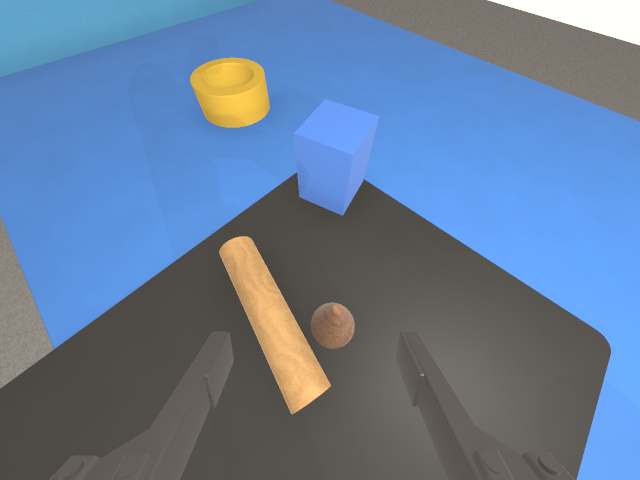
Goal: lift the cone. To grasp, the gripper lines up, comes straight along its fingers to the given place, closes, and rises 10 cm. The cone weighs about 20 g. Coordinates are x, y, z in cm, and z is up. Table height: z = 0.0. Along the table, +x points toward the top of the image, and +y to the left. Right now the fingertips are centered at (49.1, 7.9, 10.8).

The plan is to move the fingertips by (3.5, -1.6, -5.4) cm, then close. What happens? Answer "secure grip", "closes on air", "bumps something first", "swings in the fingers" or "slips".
secure grip

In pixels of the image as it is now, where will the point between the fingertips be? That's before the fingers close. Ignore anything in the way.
(336, 303)

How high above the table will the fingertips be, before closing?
5.4 cm
